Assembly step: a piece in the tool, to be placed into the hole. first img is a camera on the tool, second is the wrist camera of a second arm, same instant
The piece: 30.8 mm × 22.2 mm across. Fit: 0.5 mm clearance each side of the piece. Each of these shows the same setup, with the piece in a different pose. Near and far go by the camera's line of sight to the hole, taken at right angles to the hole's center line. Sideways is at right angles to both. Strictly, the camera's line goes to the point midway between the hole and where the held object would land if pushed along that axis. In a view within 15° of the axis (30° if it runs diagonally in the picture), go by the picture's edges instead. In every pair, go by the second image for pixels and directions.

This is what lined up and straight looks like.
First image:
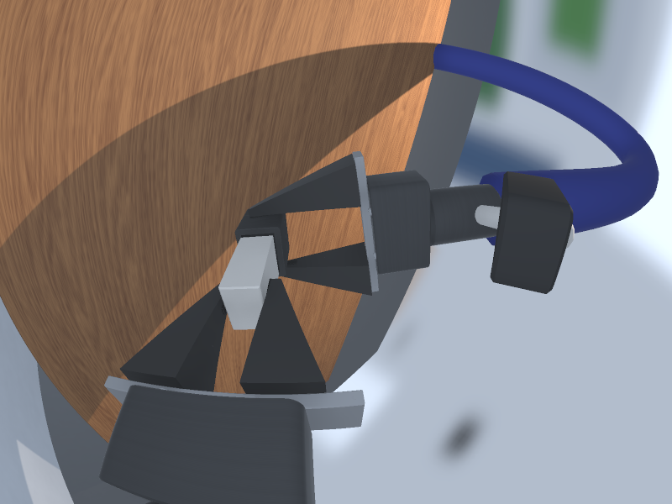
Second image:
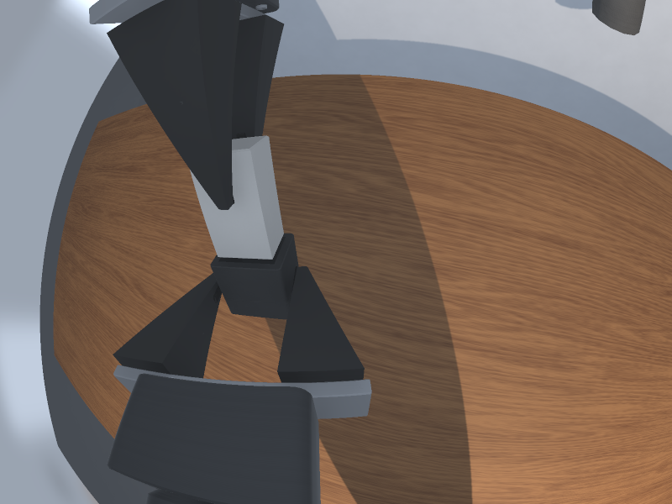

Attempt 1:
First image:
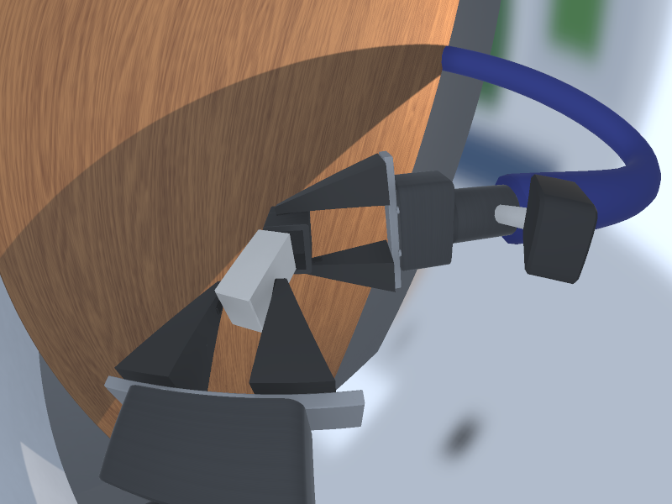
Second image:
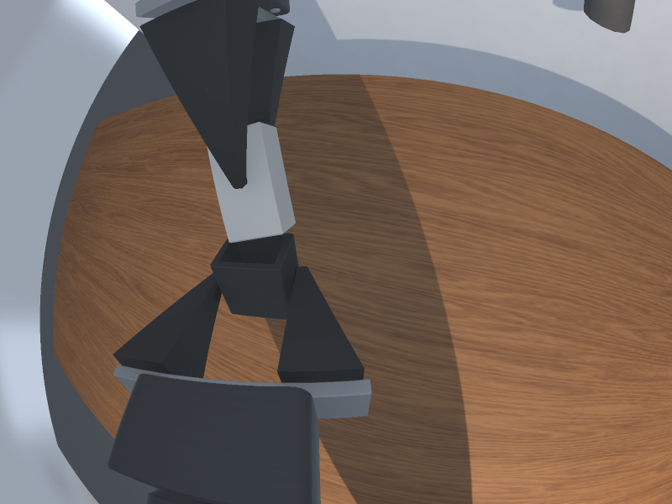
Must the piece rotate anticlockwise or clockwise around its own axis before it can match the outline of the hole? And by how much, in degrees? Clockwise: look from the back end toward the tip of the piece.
0°

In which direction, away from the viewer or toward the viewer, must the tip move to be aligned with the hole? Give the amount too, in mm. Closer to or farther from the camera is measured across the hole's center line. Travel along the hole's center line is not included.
Toward, 2.4 mm

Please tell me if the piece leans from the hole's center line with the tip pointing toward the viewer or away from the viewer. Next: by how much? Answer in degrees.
Toward, 22°

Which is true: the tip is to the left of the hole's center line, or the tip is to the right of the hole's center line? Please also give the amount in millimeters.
Right, 7.8 mm

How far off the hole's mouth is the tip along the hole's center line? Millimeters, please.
6.1 mm

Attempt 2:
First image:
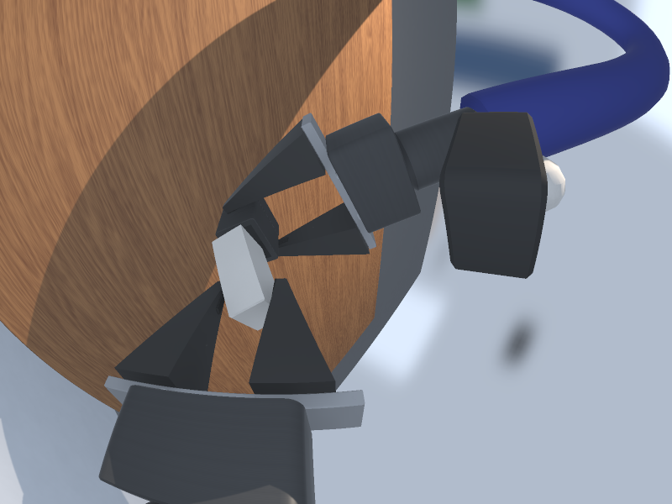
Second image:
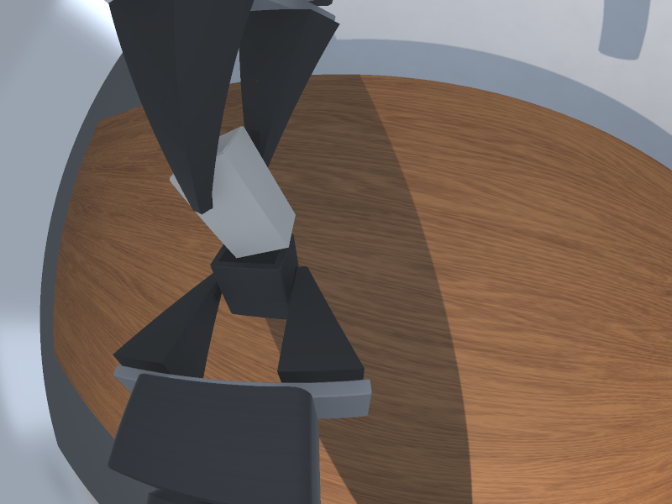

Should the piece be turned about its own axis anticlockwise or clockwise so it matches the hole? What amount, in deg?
Clockwise, 1°

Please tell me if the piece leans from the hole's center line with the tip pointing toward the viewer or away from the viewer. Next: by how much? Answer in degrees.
Away, 5°

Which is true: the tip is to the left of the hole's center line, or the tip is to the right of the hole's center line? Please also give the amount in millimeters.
Right, 8.8 mm

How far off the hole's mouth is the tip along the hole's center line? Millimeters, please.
6.8 mm

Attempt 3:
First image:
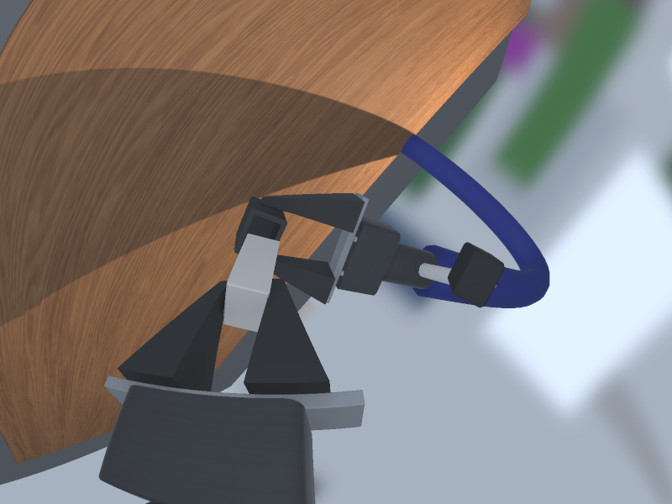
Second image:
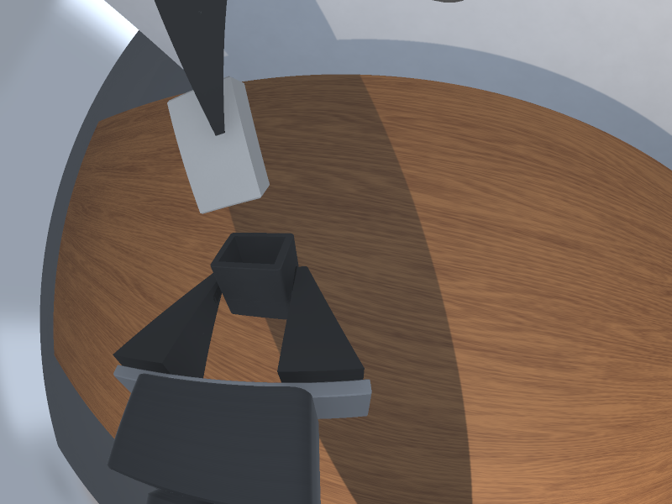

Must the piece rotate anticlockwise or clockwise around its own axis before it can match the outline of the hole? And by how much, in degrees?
Clockwise, 11°

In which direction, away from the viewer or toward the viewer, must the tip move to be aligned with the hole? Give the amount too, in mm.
Toward, 1.5 mm

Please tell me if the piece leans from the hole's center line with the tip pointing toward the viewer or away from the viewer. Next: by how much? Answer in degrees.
Toward, 12°

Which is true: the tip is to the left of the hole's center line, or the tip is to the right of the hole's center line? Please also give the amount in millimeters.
Left, 1.5 mm

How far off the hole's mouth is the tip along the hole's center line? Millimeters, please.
29.4 mm
